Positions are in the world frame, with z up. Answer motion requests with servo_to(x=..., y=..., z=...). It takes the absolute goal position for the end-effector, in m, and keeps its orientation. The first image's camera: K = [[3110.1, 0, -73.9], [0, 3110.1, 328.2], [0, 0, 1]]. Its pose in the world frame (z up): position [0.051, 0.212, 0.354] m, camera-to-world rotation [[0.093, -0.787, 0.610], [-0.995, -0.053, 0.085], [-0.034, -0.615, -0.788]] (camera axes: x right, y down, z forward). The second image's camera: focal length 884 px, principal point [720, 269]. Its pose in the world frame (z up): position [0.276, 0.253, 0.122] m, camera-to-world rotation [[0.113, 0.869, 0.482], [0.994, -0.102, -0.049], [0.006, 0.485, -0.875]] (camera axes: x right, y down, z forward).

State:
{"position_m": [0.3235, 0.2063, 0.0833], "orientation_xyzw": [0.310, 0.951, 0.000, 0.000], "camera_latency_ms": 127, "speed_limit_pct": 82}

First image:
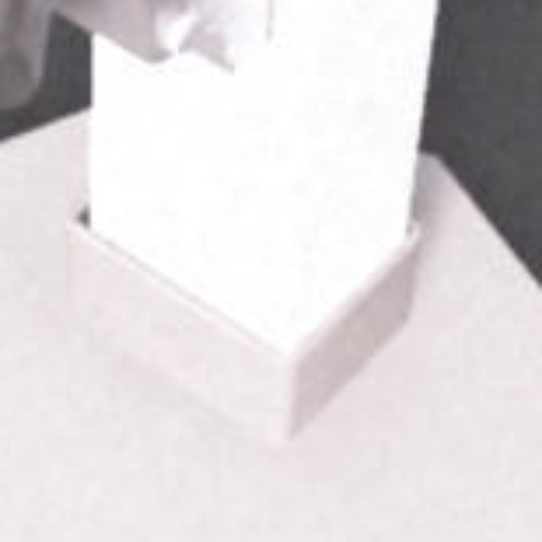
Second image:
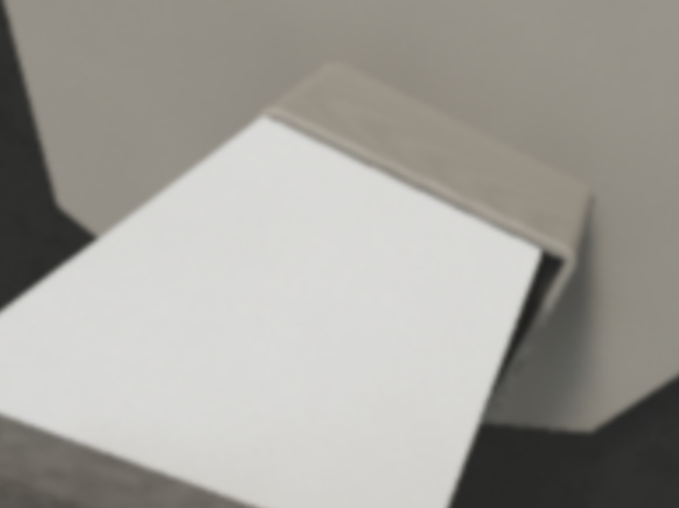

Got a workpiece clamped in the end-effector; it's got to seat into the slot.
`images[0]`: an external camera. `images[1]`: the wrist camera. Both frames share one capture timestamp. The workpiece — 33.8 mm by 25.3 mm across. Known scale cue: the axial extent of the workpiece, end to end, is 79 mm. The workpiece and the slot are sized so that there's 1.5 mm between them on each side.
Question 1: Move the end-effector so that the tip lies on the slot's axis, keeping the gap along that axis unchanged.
servo_to(x=0.3261, y=0.2069, z=0.0833)
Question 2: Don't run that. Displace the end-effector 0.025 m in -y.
servo_to(x=0.3235, y=0.1813, z=0.0833)
